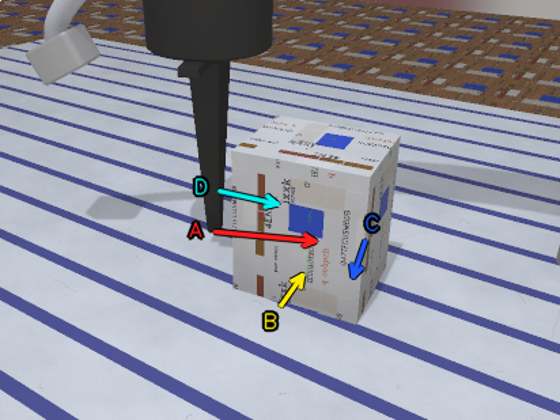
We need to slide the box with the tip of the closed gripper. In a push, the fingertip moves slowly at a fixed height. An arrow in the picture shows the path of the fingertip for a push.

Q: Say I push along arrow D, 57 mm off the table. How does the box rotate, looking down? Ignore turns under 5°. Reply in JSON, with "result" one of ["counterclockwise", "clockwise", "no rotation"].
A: {"result": "counterclockwise"}
